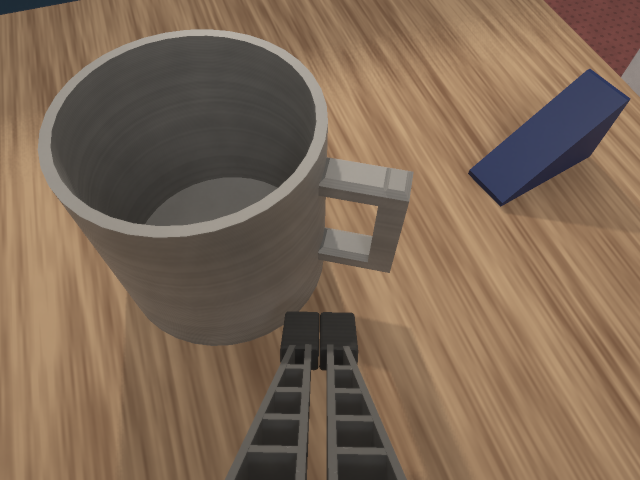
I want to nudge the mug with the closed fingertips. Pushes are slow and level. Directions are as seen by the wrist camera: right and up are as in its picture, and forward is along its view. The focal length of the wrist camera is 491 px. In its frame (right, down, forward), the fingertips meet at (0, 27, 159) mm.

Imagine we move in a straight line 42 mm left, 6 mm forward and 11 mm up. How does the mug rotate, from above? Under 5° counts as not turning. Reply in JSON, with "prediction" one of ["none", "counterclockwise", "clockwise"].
{"prediction": "clockwise"}
